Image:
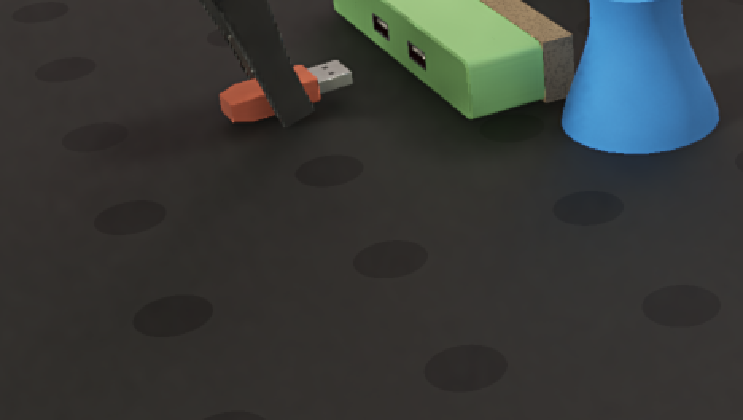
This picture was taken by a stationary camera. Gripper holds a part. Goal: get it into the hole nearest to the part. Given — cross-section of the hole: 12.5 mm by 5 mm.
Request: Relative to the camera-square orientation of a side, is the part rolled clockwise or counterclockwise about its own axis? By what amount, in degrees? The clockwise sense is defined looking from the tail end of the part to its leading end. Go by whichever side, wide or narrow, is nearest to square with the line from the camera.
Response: Clockwise, 25.9 degrees
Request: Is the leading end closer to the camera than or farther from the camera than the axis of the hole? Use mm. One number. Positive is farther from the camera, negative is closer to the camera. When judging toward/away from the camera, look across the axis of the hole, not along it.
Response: +6.3
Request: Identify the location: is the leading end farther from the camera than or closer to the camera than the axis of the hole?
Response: Farther
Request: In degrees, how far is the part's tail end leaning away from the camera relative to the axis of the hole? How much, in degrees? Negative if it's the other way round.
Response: -0.2
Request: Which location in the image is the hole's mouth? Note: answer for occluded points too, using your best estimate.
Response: (416,55)
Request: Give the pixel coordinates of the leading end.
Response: (345,71)
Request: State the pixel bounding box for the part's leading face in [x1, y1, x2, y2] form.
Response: [336, 59, 353, 84]
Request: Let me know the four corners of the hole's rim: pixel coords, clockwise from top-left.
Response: (408,42), (424,54), (425,68), (409,56)
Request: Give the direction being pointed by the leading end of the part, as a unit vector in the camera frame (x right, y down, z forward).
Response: [0.84, -0.28, 0.47]
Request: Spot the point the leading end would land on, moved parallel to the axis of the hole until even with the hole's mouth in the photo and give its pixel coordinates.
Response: (409,54)
